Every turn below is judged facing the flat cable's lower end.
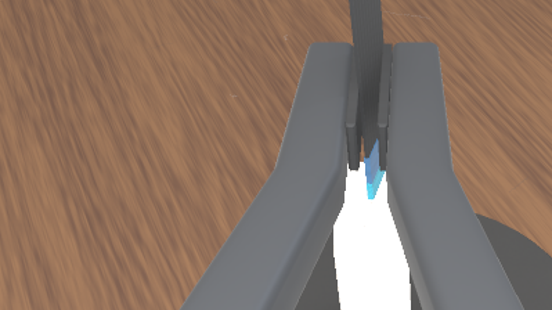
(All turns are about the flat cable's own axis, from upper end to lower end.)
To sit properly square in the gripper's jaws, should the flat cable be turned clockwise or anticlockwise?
clockwise
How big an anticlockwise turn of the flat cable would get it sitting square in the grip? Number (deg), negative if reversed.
-15
